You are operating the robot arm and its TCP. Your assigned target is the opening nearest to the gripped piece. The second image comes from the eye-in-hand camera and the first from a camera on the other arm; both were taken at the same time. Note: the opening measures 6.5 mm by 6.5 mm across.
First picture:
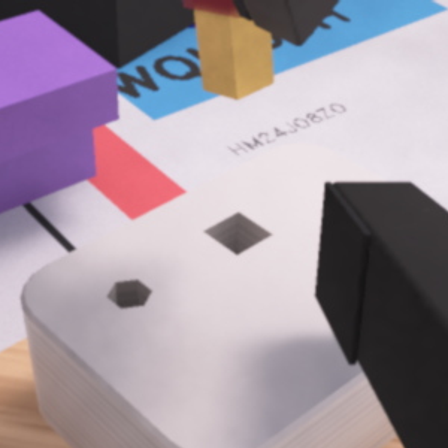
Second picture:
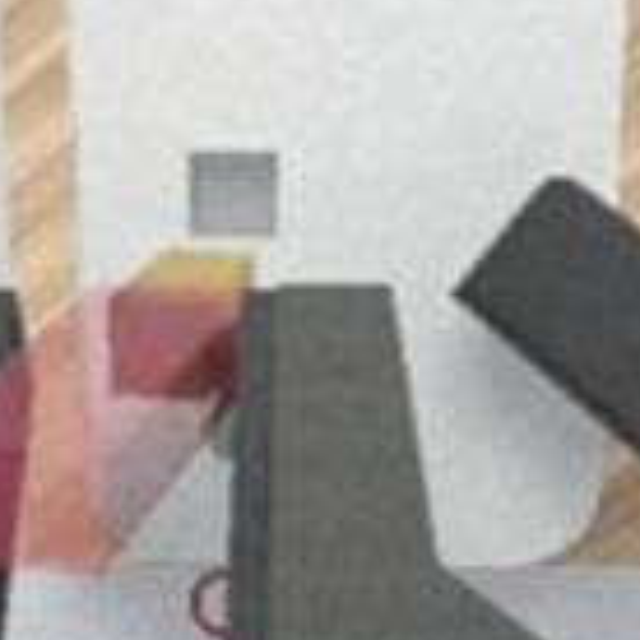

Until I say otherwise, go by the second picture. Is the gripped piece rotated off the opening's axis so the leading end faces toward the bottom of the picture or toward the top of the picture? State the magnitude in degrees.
0°
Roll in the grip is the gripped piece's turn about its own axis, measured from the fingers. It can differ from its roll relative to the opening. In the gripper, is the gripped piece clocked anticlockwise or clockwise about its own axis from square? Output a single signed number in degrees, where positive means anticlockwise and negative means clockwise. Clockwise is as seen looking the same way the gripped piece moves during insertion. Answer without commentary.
0
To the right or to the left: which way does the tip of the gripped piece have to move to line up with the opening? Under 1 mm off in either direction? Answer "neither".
neither
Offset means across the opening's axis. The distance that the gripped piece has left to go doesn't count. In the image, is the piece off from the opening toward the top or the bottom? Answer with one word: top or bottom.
bottom
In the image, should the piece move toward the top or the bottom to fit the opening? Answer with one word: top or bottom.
top
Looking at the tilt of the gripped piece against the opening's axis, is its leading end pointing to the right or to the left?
right
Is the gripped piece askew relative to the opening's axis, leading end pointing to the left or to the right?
right
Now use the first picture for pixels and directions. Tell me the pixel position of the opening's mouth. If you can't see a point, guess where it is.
(237, 232)
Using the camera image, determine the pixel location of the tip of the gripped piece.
(238, 87)
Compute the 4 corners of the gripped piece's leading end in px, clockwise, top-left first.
(203, 91), (239, 74), (274, 84), (237, 101)
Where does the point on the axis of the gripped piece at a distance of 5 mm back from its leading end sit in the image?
(234, 43)
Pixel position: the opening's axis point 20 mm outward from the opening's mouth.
(247, 93)
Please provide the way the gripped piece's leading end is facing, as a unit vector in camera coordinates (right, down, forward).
[0.13, 0.80, 0.59]
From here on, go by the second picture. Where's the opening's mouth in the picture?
(232, 195)
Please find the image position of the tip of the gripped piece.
(211, 293)
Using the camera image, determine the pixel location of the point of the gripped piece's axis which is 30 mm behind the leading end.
(49, 462)
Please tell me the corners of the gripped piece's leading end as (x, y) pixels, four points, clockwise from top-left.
(166, 246), (255, 251), (256, 339), (168, 334)
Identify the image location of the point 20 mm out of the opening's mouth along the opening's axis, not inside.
(217, 271)
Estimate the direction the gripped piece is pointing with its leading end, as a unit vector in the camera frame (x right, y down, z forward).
[0.25, -0.33, 0.91]
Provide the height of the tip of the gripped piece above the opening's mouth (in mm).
21.0 mm
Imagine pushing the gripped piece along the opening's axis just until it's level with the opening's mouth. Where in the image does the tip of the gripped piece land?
(228, 210)
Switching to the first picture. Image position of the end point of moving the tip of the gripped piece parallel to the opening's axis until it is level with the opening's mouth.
(230, 235)
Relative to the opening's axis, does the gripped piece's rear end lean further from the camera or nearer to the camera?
further
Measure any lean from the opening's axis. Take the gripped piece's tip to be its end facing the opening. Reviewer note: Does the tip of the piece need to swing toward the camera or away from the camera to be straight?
The tip needs to swing 8° away from the camera.
